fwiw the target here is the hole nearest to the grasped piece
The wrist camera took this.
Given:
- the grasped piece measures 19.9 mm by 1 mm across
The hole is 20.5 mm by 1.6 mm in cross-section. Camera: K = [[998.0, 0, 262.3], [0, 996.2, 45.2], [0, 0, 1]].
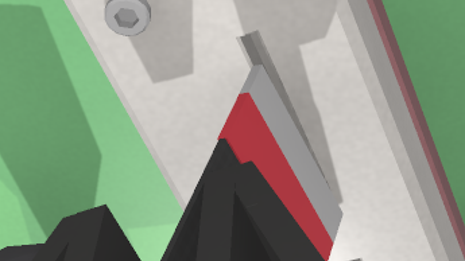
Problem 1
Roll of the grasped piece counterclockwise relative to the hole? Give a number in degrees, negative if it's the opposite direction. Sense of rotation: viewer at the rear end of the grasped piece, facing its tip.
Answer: 4

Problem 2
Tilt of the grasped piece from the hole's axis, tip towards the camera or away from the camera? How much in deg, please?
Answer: Towards, 6°

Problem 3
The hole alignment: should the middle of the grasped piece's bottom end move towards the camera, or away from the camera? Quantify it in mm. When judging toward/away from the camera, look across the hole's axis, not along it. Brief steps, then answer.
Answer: Tip at (300, 143), hole at (286, 120)
Gap along the axis ≈ 0.4 mm
Pushed straight in, it lands at (300, 140)
Its miss has a component of 20.2 px away from the camera
Scale that way ≈ 8.14 px/mm
Offset = 20.2 / 8.14 = 2.5 mm
Answer: Towards, 2.5 mm

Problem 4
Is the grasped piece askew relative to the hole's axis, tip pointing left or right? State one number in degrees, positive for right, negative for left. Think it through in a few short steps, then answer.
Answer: Tip at (300, 143)
10 mm back along its center line: (270, 219)
If it were straight, that would be at (301, 213)
The difference has a component of 30.9 px left
At about 11.19 px/mm, that's 30.9 / 11.19 = 2.8 mm
Its rear end leans asin(2.8 / 10) = 16° that way, so its tip points right
Answer: 16
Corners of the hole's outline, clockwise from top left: (239, 38), (256, 33), (329, 193), (314, 197)
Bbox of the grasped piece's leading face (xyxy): [252, 64, 343, 214]
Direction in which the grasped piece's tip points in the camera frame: [0.30, -0.61, 0.73]
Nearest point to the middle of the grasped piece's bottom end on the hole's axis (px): (286, 123)
